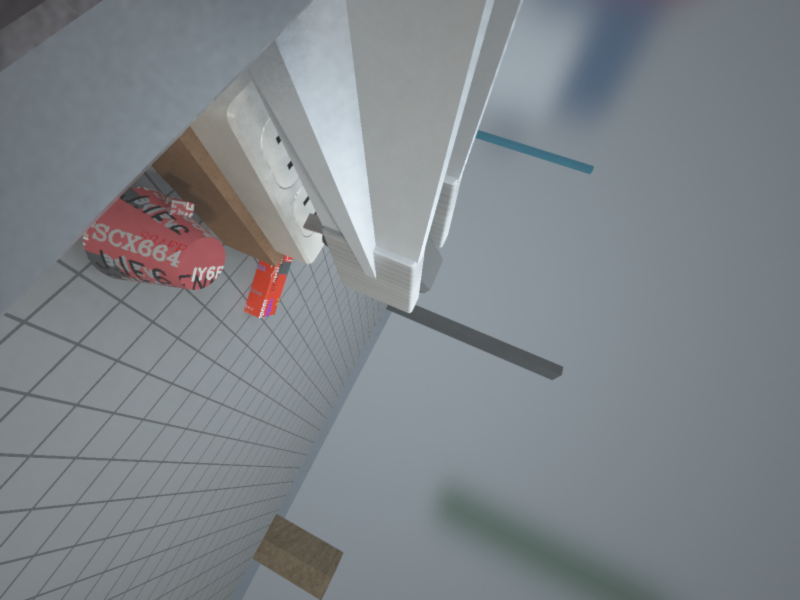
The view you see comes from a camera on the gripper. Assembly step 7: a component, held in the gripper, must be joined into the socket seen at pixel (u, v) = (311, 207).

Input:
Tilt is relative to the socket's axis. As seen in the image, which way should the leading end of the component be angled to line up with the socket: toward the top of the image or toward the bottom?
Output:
top

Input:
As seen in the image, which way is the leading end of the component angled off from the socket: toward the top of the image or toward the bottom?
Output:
bottom

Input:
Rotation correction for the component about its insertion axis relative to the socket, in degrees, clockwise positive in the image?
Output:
+14

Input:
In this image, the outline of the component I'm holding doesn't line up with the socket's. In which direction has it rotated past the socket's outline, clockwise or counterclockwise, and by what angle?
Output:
Counterclockwise, 14°.

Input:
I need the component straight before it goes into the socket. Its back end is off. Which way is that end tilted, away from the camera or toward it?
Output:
Toward the camera.

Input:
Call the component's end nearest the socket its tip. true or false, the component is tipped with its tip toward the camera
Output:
false

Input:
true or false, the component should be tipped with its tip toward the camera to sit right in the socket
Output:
true

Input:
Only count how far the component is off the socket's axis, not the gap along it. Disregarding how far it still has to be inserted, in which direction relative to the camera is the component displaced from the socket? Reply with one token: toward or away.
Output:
toward

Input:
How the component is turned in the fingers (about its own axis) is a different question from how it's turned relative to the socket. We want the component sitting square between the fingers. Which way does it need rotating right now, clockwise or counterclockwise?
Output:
It needs rotating clockwise, by 14°.

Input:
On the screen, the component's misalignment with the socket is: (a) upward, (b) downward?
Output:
(b) downward
